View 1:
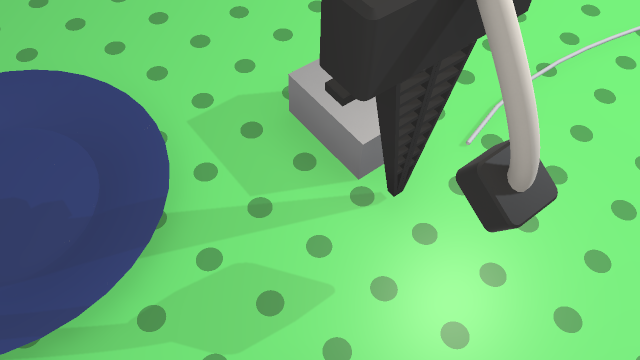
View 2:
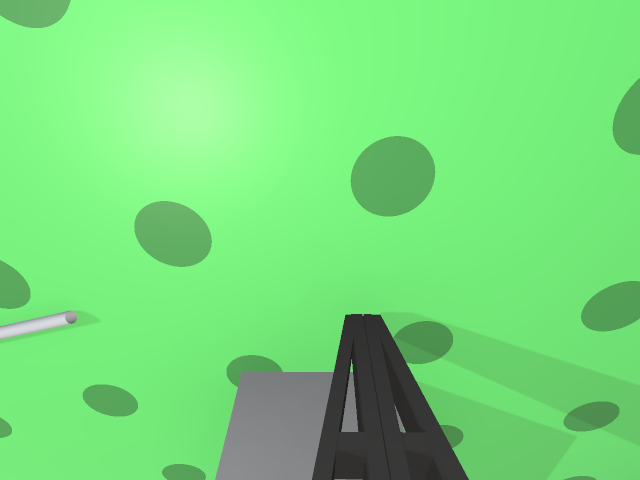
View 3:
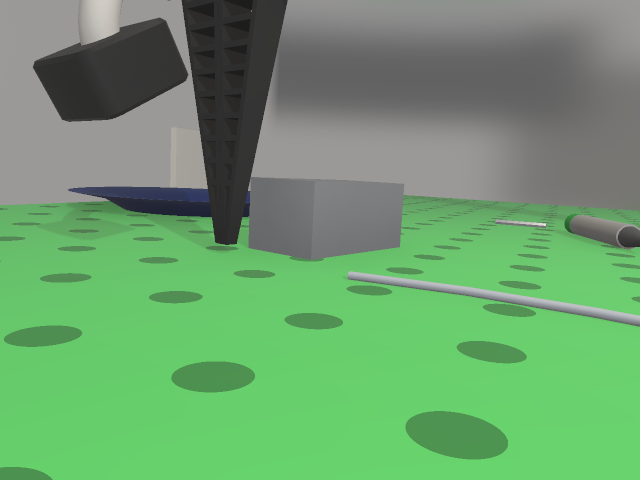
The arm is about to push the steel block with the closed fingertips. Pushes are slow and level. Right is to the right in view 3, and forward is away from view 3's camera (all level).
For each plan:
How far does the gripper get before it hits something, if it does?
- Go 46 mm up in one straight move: All the way
